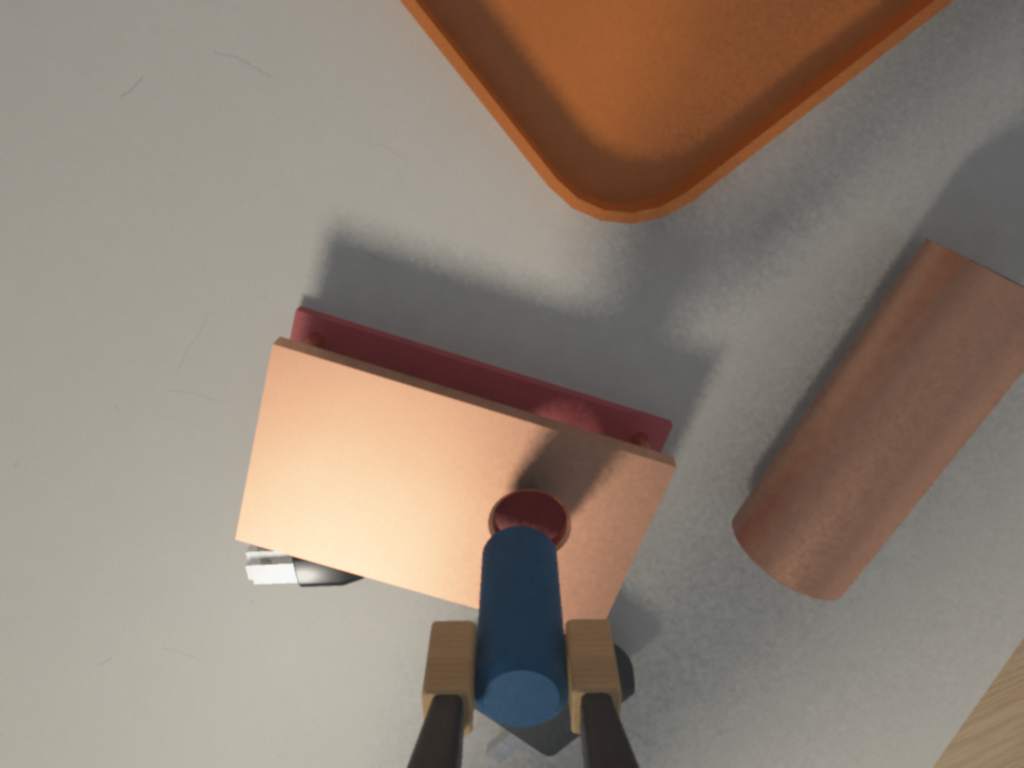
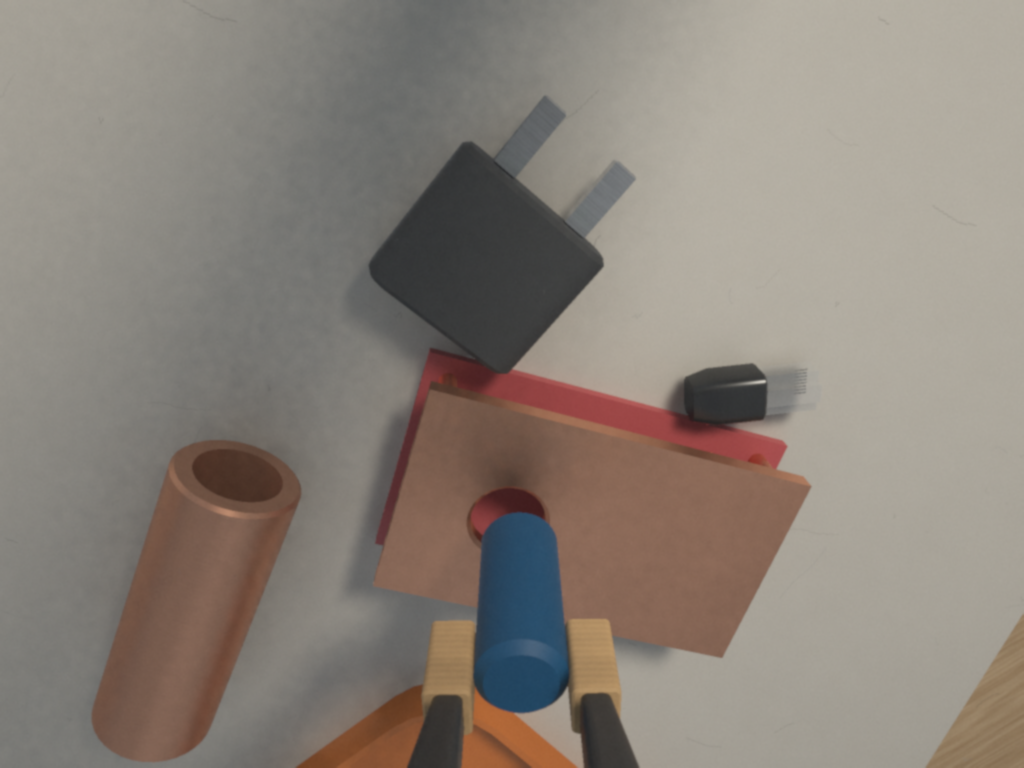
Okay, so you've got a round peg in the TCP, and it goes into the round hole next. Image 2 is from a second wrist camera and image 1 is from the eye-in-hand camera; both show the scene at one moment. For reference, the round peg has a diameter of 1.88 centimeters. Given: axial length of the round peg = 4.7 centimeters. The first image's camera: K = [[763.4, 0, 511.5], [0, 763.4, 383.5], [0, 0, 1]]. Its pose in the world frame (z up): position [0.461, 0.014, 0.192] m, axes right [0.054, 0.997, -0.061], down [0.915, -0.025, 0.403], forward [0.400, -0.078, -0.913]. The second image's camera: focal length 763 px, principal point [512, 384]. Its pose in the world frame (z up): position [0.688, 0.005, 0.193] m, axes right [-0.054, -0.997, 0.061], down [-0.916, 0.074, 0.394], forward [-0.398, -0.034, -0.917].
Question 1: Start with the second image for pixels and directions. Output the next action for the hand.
Swing the round peg's rear end 3° to the right, pivoting on its leading end. Shift the round peg 2 mm to the left and 1 mm further from the camera. Then push it straight in.
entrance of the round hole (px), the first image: [529, 524]
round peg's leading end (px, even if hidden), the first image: [519, 552]
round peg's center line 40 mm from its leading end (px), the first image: [521, 671]
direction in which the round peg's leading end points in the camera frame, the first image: [0.00, -0.40, 0.92]
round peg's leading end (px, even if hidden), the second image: [519, 540]
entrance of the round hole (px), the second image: [508, 522]
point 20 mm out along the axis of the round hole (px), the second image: [513, 570]
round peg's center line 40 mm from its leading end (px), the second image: [520, 657]
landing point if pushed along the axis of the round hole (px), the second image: [516, 517]
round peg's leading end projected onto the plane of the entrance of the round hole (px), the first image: [521, 529]
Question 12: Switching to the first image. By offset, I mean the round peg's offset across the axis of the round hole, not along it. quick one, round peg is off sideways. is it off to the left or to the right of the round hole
to the left
